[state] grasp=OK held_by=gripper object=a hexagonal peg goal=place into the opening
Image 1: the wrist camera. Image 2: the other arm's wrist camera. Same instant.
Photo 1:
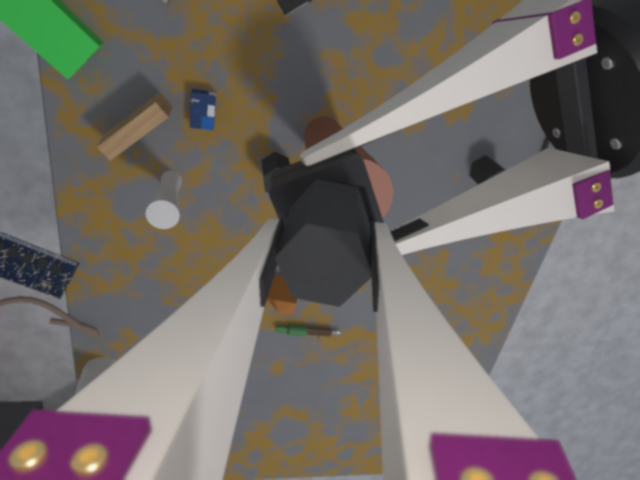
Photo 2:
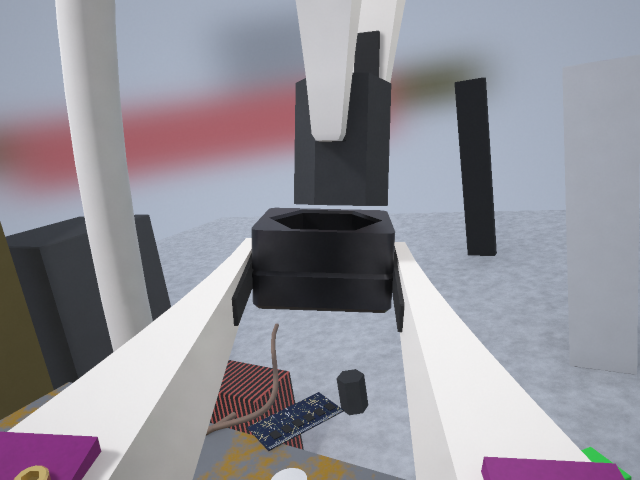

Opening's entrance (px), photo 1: (332, 222)
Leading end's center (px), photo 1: (330, 215)
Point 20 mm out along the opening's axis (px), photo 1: (338, 242)
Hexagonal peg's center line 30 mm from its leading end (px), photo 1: (325, 253)
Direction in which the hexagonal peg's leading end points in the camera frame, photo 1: [0.07, -0.45, 0.89]
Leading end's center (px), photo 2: (340, 205)
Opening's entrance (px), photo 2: (325, 219)
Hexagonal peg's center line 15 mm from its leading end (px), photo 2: (341, 159)
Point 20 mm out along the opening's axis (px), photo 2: (326, 158)
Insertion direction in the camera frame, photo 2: [-0.01, 0.97, 0.24]
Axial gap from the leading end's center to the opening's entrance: 5 mm
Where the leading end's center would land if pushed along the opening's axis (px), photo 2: (340, 219)
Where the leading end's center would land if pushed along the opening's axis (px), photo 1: (328, 211)
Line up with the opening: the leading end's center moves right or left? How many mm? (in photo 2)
Left, 5 mm
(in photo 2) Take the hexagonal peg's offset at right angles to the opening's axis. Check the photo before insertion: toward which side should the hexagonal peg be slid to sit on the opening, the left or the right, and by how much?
The left, 5 mm
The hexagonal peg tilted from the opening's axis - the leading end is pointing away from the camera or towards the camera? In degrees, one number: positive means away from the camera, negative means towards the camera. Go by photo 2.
-9
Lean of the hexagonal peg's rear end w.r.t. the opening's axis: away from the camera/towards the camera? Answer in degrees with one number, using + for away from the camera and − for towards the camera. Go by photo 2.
9
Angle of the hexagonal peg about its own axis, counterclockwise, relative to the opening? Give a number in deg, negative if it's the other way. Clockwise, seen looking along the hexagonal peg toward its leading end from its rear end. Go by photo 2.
0
